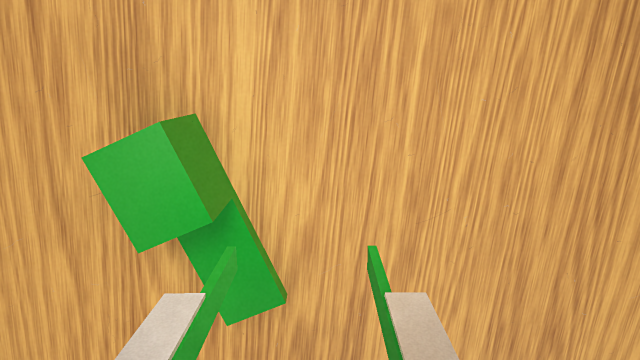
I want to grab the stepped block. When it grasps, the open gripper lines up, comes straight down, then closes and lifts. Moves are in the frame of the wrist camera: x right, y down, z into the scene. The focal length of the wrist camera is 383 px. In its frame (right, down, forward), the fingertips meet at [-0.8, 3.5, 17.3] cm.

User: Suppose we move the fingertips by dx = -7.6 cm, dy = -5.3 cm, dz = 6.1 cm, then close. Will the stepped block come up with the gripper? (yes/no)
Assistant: no
